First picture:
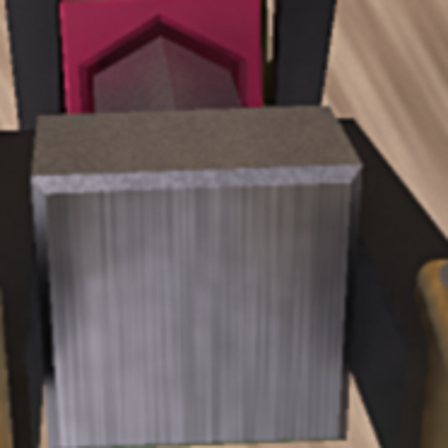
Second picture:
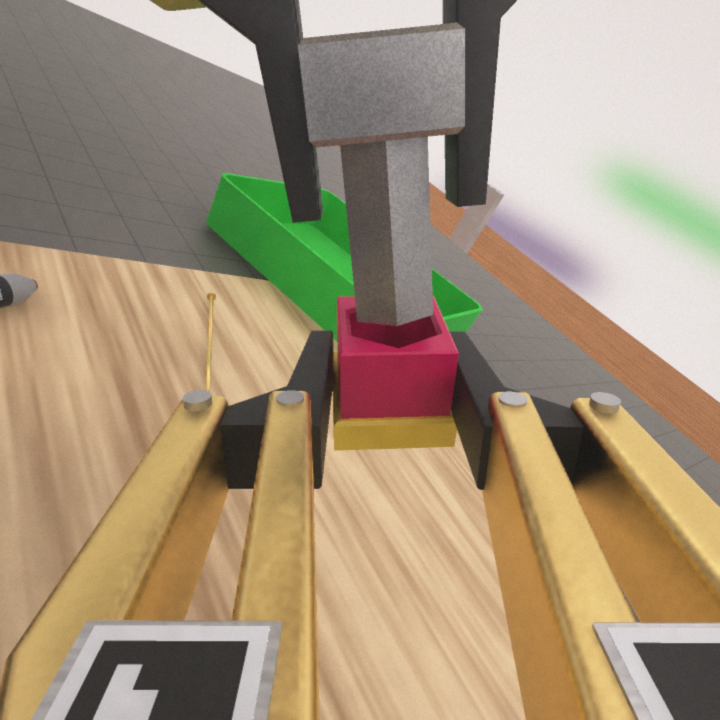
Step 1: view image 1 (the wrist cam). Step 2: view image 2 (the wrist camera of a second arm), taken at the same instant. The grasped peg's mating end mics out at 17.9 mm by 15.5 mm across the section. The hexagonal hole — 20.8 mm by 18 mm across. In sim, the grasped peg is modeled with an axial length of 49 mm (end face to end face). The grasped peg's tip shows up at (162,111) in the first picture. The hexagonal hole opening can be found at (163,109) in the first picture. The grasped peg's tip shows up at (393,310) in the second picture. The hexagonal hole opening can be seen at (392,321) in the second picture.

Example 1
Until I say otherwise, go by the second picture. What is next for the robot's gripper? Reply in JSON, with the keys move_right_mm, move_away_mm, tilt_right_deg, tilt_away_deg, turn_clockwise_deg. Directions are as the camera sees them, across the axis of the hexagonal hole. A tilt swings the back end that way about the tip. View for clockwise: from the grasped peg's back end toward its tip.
{"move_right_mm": -0.1, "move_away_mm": 0.4, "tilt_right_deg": 7, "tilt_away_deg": -7, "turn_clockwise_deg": -2}
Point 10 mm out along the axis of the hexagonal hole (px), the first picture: (159,128)
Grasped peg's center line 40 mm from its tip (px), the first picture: (189,270)
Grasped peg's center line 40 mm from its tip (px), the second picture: (379,98)
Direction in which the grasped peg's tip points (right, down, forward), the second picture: [0.09, 0.90, 0.42]
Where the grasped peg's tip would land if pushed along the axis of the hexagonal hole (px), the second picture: (392,322)
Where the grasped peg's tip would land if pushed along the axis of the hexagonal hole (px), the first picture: (163,106)
